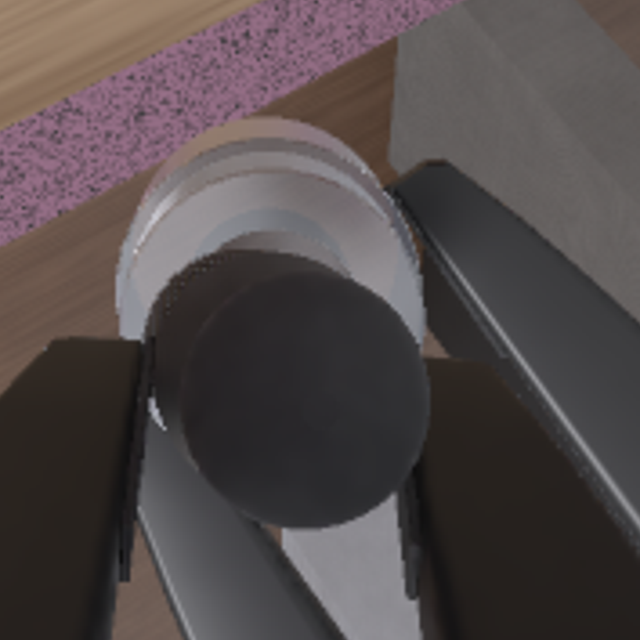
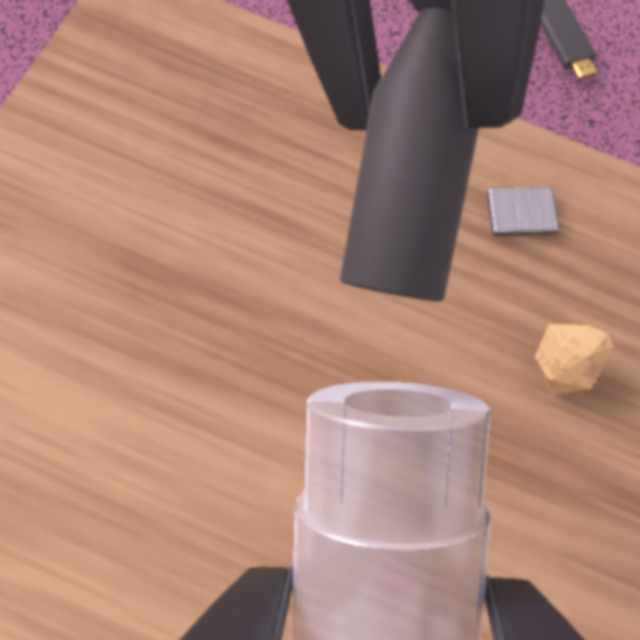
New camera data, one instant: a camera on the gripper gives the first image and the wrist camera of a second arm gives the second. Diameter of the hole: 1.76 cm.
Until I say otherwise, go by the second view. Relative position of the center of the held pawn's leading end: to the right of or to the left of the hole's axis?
Left

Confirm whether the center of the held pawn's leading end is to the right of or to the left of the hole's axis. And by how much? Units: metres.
0.0021 m left

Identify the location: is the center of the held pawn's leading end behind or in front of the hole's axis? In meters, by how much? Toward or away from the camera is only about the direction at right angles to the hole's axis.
0.0025 m behind

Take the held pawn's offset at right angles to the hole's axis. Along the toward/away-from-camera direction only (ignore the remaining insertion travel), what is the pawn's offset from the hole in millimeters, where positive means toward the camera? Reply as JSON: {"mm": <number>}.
{"mm": -2.5}

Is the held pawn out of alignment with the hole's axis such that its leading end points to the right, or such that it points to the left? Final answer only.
Left

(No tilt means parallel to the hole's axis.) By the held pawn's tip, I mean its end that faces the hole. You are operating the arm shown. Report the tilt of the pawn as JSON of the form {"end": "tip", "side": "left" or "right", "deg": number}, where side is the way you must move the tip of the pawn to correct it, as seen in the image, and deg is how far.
{"end": "tip", "side": "right", "deg": 8}

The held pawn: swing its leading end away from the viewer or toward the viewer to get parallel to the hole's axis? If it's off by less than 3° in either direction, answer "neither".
Away

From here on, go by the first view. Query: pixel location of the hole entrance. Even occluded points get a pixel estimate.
(272, 321)

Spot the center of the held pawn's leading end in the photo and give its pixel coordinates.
(240, 348)

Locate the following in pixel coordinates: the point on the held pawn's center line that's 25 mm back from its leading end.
(267, 369)

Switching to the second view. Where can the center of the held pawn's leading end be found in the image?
(391, 292)

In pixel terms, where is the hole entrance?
(398, 402)

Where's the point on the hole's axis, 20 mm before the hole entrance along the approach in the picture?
(405, 277)

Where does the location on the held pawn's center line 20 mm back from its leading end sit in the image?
(415, 165)

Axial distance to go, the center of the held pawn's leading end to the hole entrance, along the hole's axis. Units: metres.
0.0173 m

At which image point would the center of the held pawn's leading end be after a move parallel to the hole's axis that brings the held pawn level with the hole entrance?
(385, 397)

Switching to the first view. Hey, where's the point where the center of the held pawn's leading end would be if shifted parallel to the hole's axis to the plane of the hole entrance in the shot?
(239, 312)
